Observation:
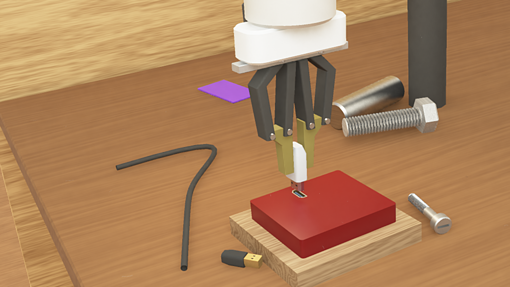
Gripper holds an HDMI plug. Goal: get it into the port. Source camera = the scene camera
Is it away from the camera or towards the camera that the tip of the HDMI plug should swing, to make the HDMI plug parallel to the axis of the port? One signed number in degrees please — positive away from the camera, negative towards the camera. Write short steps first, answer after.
Tip at [296, 188]
30 mm back along its center line: [295, 153]
If it were straight, that would be at [294, 153]
The difference has a component of 0.3 px away from the camera
At about 0.54 px/mm, that's 0.3 / 0.54 = 0.6 mm
Its top leans asin(0.6 / 30) = 1° that way, so its tip points towards the camera
Answer: 1

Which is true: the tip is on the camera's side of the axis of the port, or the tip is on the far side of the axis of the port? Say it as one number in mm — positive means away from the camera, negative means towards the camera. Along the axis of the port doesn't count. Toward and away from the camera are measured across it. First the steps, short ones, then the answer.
Tip at [296, 188], port at [298, 193]
Gap along the axis ≈ 6.1 mm
Pushed straight in, it lands at [297, 195]
Its miss has a component of 1.3 px towards the camera
Scale that way ≈ 0.59 px/mm
Offset = 1.3 / 0.59 = 2.2 mm
Answer: -2.2

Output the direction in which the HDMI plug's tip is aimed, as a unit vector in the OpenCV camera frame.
[0.06, 0.92, 0.39]

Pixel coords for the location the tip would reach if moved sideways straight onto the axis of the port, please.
[298, 186]

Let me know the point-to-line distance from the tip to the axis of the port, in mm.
2.5
